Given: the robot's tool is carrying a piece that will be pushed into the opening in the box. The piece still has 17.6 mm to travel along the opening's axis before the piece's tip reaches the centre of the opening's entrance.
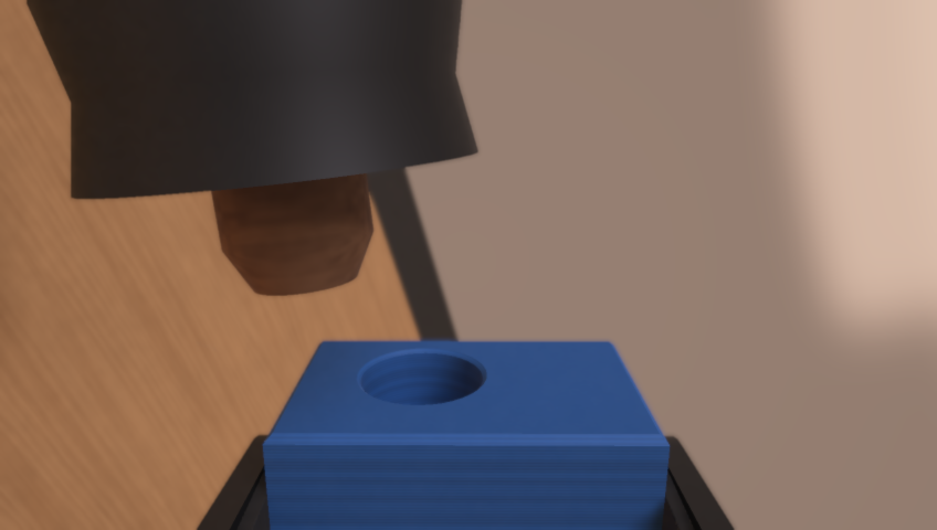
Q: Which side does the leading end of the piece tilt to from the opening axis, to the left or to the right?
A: Right

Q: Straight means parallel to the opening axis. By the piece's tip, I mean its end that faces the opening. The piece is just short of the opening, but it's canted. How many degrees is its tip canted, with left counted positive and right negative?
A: -5.1°

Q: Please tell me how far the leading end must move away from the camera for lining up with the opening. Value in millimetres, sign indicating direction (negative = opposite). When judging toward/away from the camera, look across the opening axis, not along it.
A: 12.4

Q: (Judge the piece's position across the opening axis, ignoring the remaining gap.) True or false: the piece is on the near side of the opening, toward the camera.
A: True

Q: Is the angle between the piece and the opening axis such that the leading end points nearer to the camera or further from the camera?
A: Nearer

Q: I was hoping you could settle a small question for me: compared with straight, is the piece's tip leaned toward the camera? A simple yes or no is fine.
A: Yes

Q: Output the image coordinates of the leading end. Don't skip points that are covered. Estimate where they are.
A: (306, 281)

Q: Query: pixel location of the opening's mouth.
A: (422, 374)

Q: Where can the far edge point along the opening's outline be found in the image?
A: (417, 350)

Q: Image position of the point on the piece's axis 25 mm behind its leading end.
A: (268, 37)

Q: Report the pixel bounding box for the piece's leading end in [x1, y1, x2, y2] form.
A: [253, 269, 357, 296]

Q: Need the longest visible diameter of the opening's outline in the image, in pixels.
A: 122 px

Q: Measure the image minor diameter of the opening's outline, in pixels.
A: 53 px

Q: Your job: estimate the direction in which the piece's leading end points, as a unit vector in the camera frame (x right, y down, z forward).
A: [0.10, 0.97, 0.21]

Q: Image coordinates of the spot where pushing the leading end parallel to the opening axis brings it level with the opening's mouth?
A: (316, 428)

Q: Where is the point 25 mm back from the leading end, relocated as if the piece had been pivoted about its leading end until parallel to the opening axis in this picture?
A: (290, 35)
